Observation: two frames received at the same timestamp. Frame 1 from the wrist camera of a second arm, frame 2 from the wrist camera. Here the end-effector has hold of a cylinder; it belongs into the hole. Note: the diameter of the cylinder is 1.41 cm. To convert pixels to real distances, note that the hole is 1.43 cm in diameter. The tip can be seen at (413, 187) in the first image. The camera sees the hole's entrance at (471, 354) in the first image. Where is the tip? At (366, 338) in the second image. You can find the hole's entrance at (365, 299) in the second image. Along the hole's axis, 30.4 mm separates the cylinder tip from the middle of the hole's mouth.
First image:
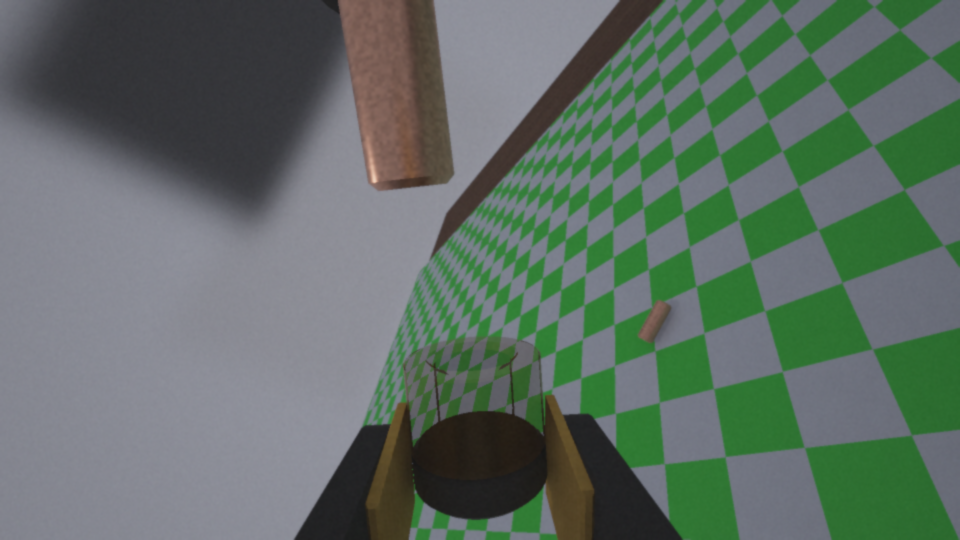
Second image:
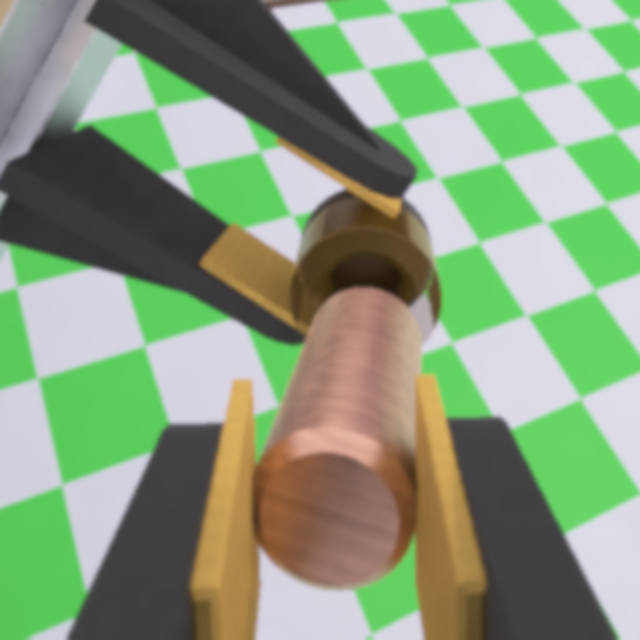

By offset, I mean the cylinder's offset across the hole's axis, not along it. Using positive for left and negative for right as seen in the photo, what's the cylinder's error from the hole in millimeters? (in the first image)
+7.7 mm
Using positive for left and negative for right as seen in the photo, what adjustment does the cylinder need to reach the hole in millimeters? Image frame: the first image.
-7.7 mm
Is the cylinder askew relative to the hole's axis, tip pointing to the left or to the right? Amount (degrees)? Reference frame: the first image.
right, 3 deg
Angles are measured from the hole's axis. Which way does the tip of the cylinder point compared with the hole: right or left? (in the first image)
Right
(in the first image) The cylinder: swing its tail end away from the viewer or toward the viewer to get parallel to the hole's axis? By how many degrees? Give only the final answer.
away, 6 deg
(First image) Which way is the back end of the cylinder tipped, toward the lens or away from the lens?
Toward the lens
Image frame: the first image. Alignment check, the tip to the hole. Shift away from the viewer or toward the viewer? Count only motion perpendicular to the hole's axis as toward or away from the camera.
away
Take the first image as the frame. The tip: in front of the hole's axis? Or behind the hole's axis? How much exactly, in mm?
in front, 3.9 mm
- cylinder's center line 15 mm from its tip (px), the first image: (399, 90)
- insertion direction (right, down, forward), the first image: [0.07, 0.99, 0.10]
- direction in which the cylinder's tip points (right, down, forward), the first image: [0.11, 0.97, 0.22]
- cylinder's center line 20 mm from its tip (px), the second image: (350, 413)
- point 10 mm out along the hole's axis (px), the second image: (365, 328)
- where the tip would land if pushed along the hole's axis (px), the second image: (366, 249)
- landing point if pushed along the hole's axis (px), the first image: (428, 366)
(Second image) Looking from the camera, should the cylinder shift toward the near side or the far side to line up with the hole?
Far side
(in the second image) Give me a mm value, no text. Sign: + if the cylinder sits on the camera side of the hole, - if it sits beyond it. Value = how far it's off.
8.7
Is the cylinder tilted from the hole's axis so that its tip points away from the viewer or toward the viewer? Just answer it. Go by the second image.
away
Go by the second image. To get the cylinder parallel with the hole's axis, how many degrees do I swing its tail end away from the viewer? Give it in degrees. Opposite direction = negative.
5
